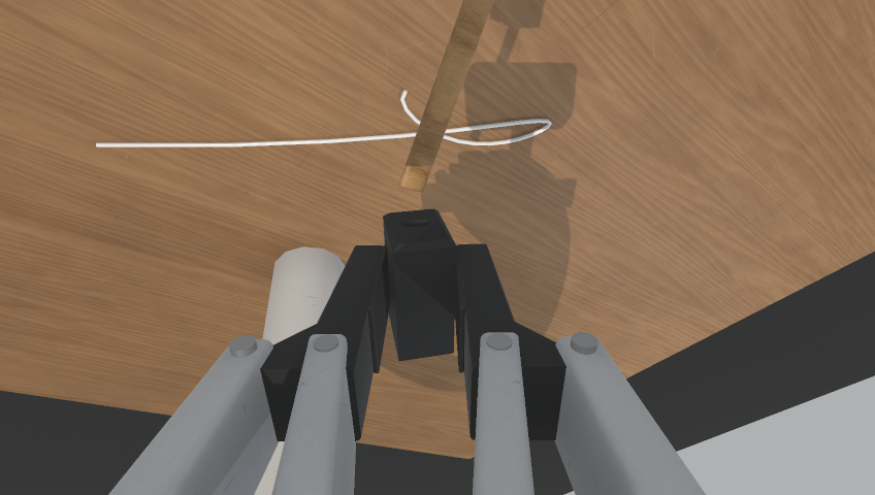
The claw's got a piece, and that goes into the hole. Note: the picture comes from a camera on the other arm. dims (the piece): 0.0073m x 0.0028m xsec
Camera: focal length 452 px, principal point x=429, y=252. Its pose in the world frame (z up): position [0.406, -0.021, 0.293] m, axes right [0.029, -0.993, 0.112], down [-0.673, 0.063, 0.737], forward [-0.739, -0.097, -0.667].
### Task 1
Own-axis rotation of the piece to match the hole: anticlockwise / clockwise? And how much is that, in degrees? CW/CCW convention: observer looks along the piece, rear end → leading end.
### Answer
Clockwise, 13.0°
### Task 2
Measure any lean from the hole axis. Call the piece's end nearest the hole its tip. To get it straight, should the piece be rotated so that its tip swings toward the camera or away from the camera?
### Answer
Away from the camera
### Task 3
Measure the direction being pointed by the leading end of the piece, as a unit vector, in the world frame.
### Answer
[-0.83, 0.37, 0.42]
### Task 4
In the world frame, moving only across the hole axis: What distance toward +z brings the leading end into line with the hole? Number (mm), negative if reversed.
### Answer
-0.1
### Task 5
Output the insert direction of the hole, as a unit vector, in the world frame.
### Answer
[-0.95, 0.00, 0.30]
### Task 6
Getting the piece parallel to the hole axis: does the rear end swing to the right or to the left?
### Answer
Left
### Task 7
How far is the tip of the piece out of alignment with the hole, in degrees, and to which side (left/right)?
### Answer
21.2 degrees, left
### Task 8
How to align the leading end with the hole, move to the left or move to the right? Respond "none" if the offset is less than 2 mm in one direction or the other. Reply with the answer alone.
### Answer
none
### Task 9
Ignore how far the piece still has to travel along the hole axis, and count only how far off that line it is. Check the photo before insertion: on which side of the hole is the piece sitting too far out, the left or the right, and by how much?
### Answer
The left, 1.3 mm
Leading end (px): x=410, y=189
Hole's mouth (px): x=416, y=223
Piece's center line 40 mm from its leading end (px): x=469, y=27
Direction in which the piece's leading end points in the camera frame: [-0.35, 0.89, 0.29]
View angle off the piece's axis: 79.7°
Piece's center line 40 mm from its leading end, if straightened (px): x=405, y=12
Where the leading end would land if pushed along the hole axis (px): x=411, y=223
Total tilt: 24.0°
